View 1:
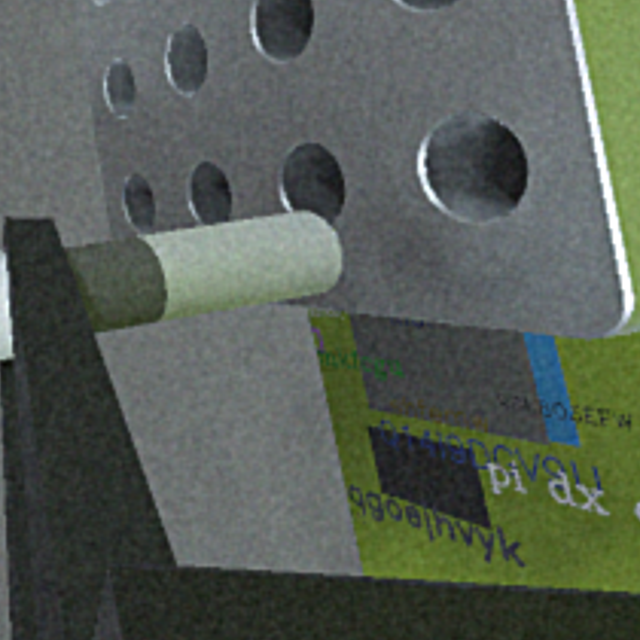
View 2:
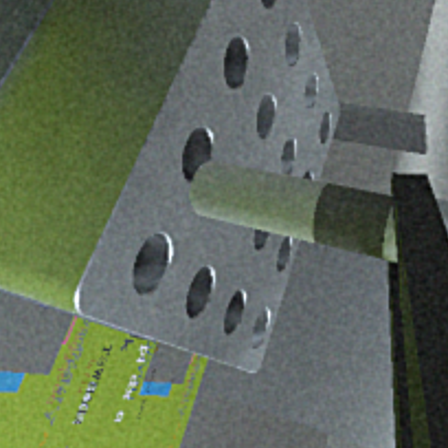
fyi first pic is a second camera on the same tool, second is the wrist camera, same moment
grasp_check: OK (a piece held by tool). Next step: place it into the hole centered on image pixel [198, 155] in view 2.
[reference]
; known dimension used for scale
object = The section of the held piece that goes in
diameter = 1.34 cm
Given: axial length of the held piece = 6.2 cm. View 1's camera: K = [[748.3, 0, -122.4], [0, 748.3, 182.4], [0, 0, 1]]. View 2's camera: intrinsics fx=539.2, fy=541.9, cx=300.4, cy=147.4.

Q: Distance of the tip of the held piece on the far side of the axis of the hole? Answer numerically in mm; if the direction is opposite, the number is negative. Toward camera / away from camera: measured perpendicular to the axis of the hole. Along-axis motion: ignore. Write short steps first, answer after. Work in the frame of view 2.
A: View 2: leading end at (203, 187), hole at (198, 155)
View 1: leading end at (313, 251), hole at (309, 184)
Let g be the gap along the axis, d the offset away from view 2's camera, and s the offset downward in view 2
s ≈ 7.7 mm
In view 2 it looks 2.7 mm out along the axis: 0.87 g + 0.5 d - 0.01 s = 2.7
In view 1 it looks 10.7 mm across the axis (down is positive): -0.95 d - 0.31 s = 10.7
Solving: g = 11.1 mm, d = -13.8 mm
=> -13.8
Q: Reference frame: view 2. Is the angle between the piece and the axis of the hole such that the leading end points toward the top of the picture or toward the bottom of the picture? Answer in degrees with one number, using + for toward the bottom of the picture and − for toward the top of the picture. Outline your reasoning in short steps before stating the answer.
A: Leading end at (203, 187)
30 mm back along its center line: (321, 212)
If it were straight, that would be at (321, 212)
The difference has a component of 0.0 px toward the bottom of the picture
At about 4.55 px/mm, that's 0.0 / 4.55 = 0.0 mm
Its rear end leans asin(0.0 / 30) = 0° that way
=> 0
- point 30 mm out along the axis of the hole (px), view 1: (159, 207)
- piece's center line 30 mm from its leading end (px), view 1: (145, 279)
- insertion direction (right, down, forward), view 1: [0.98, -0.13, 0.17]
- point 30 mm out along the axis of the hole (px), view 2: (300, 175)
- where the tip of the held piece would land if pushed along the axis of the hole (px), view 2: (164, 178)
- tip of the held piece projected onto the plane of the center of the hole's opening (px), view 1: (373, 241)
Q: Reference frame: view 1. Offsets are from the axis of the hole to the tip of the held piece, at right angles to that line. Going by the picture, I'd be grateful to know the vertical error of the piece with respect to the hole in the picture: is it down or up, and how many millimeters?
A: Down, 11.2 mm
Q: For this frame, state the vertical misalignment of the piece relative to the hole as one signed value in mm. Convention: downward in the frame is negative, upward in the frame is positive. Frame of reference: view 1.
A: -11.2 mm
